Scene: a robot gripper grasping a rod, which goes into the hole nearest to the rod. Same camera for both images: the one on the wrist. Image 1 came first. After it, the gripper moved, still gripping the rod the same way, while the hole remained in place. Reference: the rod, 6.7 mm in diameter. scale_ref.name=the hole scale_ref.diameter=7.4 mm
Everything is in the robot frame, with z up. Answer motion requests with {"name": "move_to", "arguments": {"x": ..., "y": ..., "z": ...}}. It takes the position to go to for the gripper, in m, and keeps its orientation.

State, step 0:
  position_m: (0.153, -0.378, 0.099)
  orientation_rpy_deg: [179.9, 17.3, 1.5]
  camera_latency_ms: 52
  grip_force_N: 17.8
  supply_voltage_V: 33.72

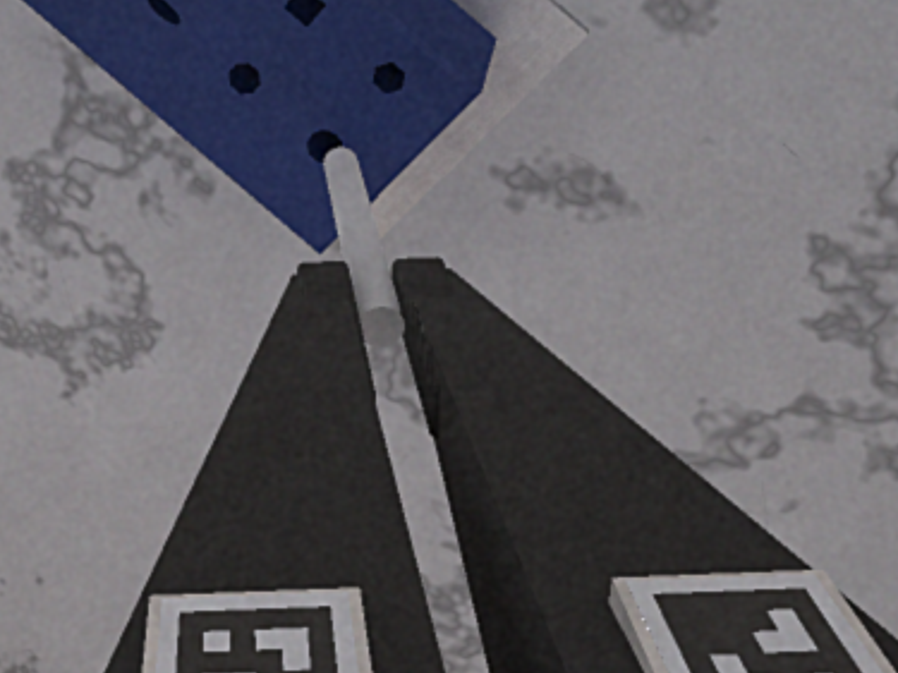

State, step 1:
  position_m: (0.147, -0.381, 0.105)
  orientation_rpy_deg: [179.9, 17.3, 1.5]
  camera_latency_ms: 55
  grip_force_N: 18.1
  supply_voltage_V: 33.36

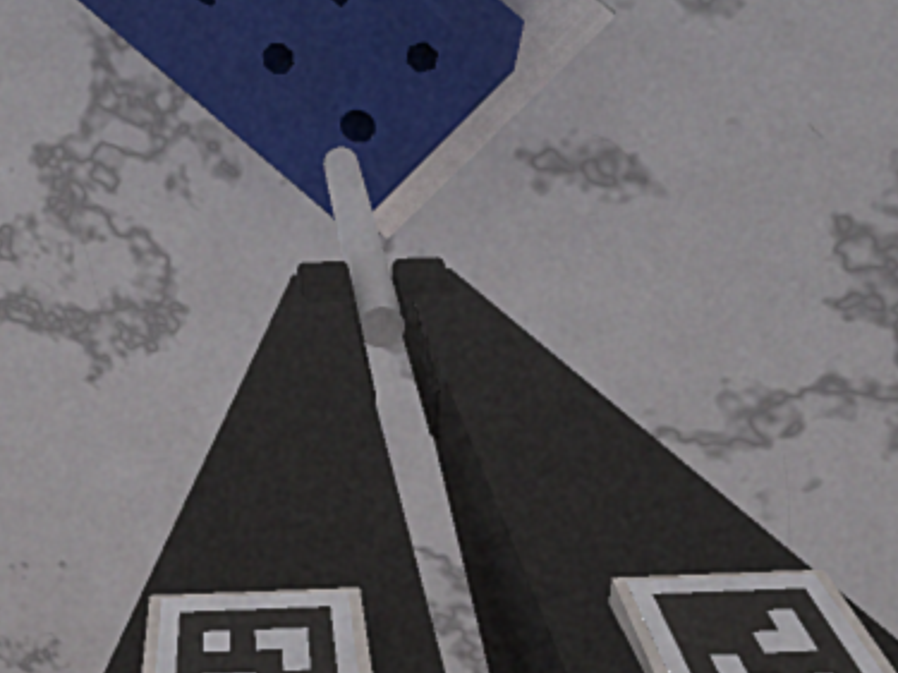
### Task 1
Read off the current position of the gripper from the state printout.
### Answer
(0.147, -0.381, 0.105)
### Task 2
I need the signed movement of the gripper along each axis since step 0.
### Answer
(-0.006, -0.003, 0.006)
